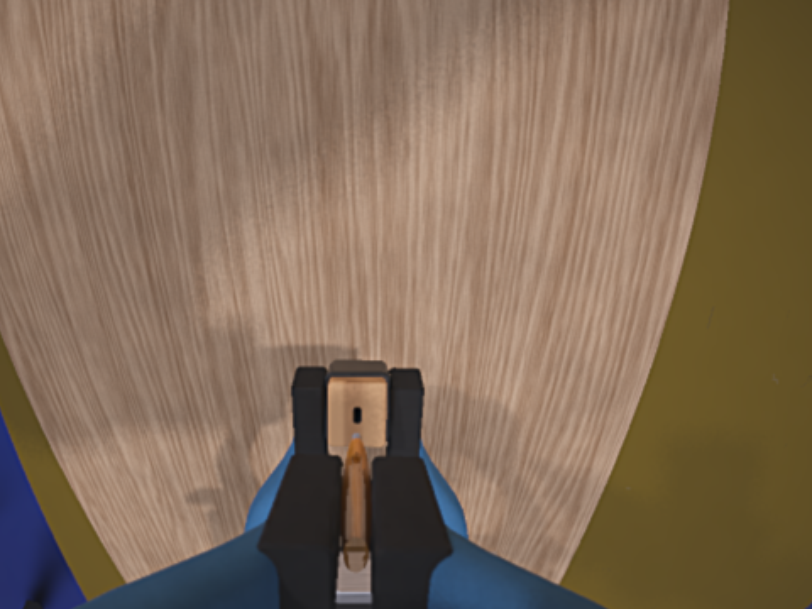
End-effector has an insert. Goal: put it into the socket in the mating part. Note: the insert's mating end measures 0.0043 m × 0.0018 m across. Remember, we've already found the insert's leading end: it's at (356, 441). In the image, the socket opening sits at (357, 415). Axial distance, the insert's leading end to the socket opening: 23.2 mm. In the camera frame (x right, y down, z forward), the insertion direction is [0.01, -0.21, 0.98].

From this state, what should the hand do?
It's lined up and straight, so slide it straight in.
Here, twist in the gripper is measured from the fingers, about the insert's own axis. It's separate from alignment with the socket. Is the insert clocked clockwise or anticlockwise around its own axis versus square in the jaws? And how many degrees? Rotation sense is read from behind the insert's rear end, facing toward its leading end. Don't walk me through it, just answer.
0 degrees
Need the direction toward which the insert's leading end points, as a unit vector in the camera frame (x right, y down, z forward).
[0.00, -0.19, 0.98]
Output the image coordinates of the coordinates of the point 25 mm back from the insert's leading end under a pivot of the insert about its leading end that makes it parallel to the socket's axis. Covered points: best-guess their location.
(355, 483)
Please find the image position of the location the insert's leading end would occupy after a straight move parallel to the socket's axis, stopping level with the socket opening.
(357, 415)
